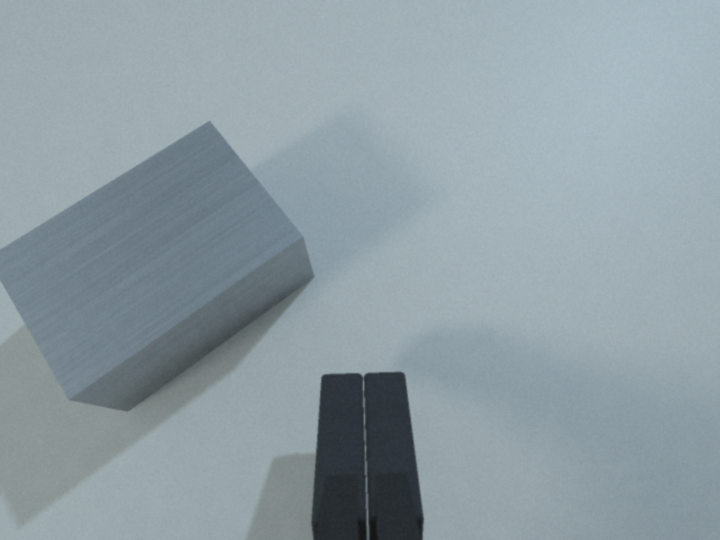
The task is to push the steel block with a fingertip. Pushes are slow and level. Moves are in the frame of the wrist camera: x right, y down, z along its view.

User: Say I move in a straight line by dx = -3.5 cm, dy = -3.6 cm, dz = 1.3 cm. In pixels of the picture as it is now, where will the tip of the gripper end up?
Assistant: [236, 245]

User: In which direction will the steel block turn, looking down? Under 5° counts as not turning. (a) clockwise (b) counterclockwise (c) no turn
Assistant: b

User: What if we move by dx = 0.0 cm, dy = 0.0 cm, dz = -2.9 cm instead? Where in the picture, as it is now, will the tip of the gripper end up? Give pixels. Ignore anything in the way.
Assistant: [364, 418]
